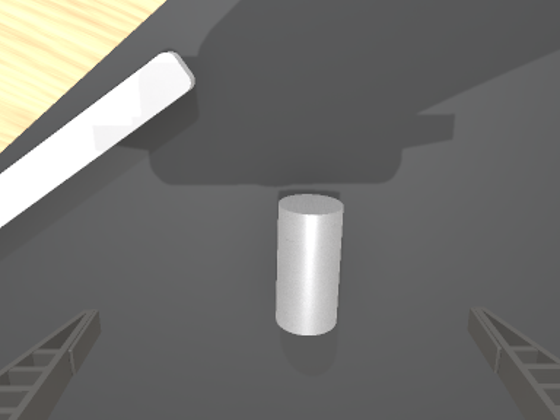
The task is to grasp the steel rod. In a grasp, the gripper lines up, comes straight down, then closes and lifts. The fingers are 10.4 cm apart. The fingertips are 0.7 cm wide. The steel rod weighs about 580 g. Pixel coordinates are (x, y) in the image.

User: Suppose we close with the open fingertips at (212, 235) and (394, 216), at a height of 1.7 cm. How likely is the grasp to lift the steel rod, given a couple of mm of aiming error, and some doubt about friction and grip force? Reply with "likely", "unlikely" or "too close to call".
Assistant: too close to call
